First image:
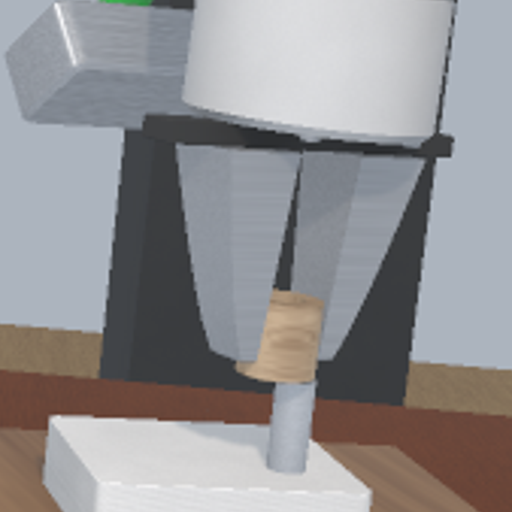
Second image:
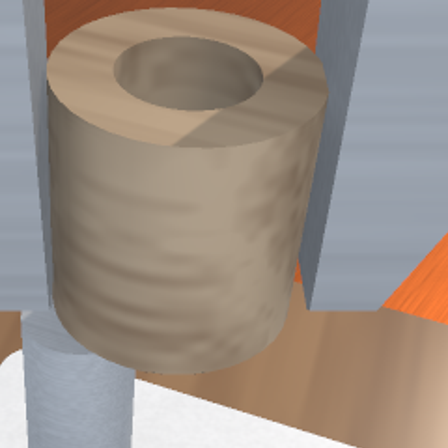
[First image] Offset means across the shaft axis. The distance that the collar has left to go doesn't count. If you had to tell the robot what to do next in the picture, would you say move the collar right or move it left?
I'd say move it right.
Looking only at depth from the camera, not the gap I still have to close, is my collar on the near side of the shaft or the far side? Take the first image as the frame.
It's on the near side.
